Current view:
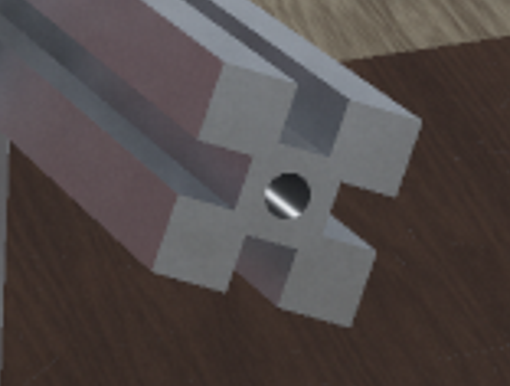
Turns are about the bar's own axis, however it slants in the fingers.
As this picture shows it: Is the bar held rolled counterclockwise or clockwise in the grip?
Clockwise
